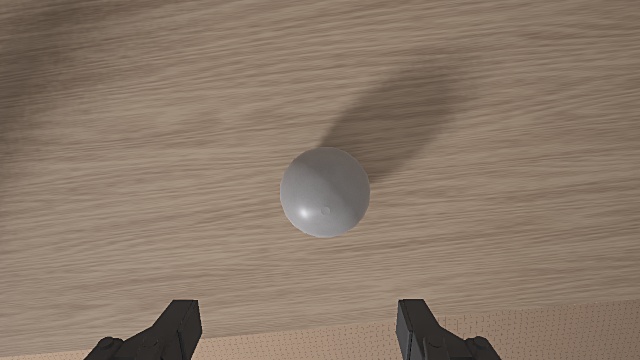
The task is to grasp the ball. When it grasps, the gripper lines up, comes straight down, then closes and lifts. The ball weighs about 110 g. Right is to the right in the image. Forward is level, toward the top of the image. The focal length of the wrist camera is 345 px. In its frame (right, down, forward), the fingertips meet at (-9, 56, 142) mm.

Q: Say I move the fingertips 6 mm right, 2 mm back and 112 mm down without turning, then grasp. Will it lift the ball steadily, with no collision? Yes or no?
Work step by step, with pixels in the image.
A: Open fingertips: (260, 208) and (372, 208)
Their height above the table: 56 mm
Way in: clear.
The fingers overlap it by 13 mm from their tips.
They meet a corner or a slope.
That's too steep for friction to hold.
Answer: No
